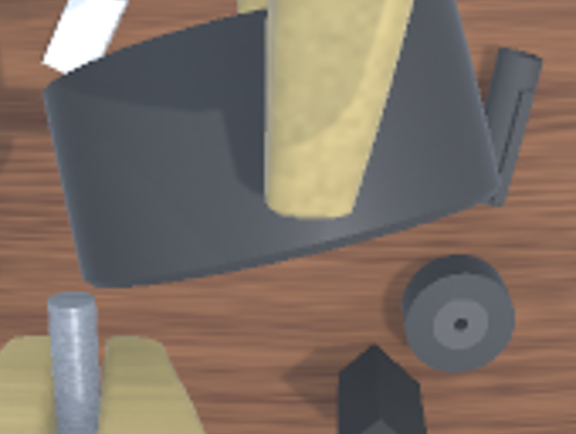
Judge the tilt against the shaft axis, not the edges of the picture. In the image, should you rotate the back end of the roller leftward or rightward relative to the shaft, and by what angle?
Rightward, 11°
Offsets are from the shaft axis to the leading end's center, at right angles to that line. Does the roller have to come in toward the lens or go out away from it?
out
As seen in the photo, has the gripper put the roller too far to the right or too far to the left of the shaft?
It has put it too far to the right.
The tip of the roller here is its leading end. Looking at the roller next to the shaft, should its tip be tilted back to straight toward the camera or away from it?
Its tip should be tilted back away from the camera.
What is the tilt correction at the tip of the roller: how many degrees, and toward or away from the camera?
15° away from the camera
